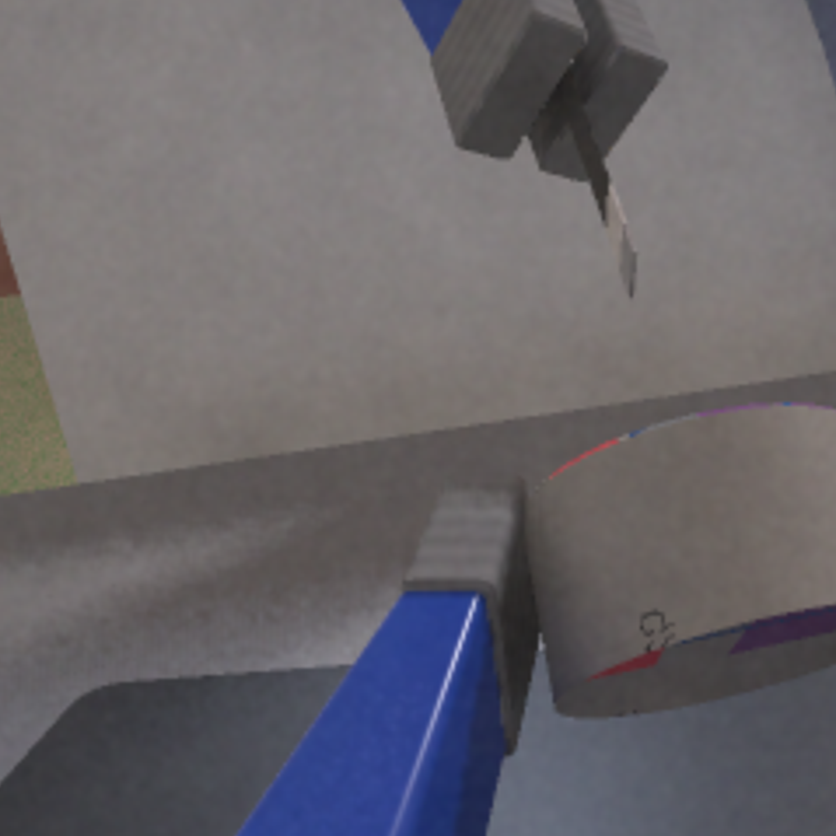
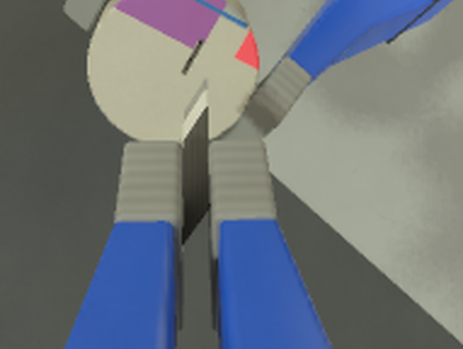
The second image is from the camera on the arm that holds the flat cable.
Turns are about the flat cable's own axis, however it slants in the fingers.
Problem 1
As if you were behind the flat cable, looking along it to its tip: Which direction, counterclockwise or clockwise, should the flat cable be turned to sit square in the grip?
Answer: Counterclockwise
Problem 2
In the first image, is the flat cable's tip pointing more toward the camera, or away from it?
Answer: Toward
